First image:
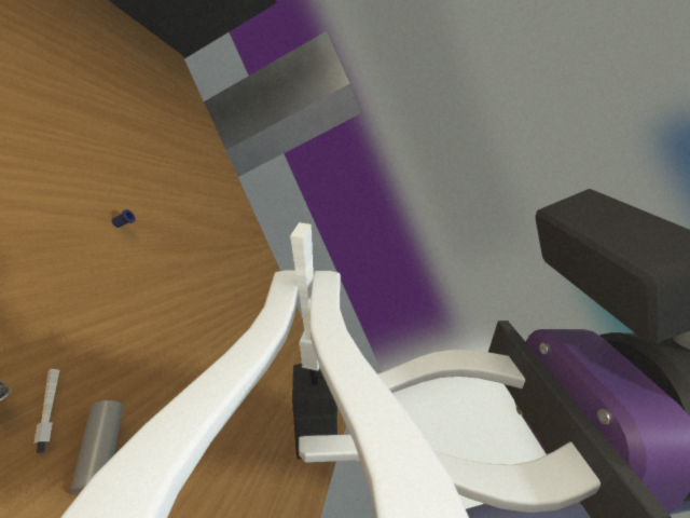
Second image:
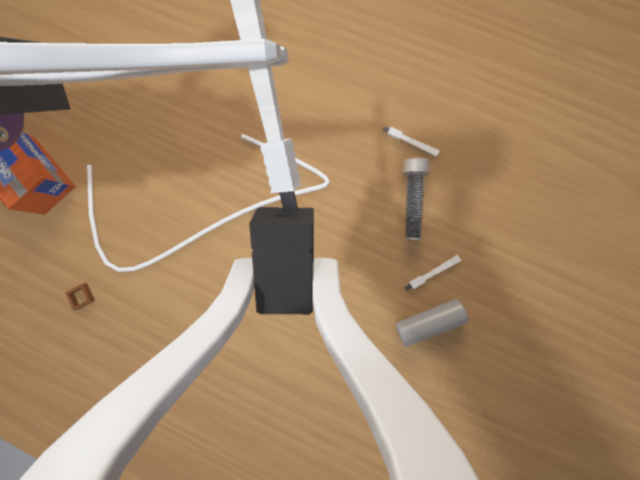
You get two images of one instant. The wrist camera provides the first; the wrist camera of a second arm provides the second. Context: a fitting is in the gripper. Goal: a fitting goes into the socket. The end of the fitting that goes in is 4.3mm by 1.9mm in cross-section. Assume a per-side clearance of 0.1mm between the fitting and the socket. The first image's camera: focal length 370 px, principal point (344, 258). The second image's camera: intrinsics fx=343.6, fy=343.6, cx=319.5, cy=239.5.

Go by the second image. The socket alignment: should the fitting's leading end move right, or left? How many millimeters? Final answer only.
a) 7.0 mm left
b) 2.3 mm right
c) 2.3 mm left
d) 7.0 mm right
c
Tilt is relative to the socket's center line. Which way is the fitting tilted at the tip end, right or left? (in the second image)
Right
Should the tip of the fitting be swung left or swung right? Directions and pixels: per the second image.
It should be swung left.
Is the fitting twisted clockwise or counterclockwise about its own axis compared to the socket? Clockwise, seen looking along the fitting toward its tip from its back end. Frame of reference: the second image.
Clockwise
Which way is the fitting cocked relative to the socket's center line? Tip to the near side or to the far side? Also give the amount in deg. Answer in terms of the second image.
Near side, 3°
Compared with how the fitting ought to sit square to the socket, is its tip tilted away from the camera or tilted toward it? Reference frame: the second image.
Toward it
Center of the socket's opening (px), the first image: (314, 380)
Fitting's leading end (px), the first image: (314, 372)
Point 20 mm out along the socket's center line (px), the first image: (312, 332)
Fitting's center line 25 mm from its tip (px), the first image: (309, 320)
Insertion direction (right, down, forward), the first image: [-0.01, 0.90, 0.44]
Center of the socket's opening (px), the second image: (283, 215)
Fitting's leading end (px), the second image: (291, 210)
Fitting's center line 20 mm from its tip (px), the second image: (275, 136)
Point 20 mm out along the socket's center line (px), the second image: (280, 141)
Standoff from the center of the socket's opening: 1.5 mm
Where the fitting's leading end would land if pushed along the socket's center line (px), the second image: (291, 215)
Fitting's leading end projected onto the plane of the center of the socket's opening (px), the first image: (314, 375)
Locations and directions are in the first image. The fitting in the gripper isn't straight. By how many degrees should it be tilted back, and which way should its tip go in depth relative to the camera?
11°, tip toward the camera
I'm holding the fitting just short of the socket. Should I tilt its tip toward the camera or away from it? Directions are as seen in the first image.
Toward the camera.
